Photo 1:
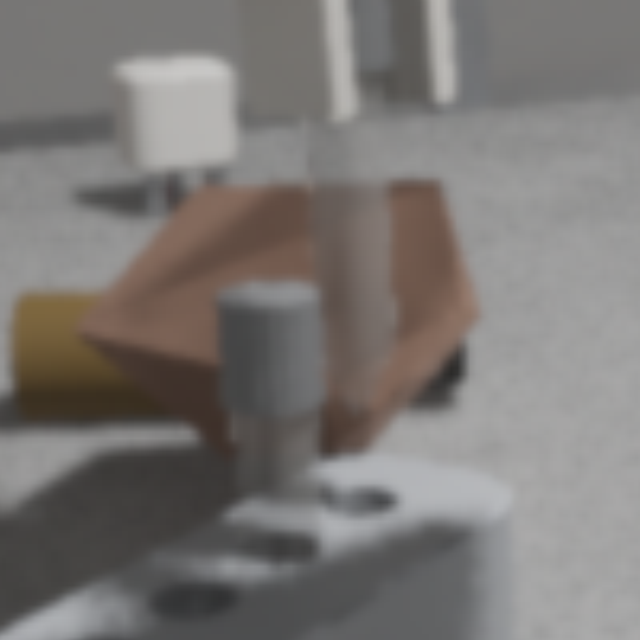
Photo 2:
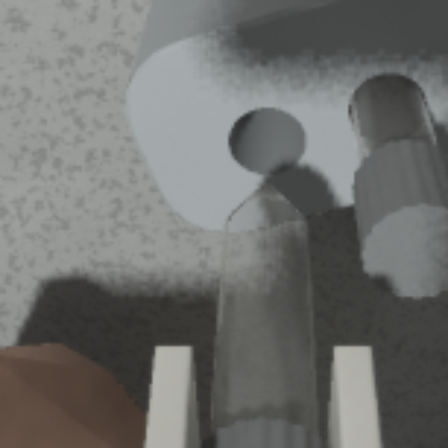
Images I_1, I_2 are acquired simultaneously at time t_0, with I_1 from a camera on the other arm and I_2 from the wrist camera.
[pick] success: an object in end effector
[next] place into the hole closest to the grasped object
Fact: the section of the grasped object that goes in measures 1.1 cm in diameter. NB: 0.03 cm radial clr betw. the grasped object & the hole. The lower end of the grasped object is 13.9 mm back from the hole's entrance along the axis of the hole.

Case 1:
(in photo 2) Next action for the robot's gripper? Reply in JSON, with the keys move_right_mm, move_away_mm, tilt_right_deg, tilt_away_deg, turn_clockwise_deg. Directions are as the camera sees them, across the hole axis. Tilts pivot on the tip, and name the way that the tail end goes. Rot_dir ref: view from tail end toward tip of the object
{"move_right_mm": 0.2, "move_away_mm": 0.0, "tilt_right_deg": 0, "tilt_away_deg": 0, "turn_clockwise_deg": 0}
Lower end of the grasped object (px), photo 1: [357, 410]
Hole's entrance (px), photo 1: [360, 501]
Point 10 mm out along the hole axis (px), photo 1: [357, 436]
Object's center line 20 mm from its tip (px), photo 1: [352, 275]
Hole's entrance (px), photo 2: [267, 141]
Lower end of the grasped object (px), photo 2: [266, 192]
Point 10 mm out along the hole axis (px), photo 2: [267, 177]
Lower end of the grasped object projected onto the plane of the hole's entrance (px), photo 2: [265, 142]
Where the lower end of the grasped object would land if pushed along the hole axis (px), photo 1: [362, 501]
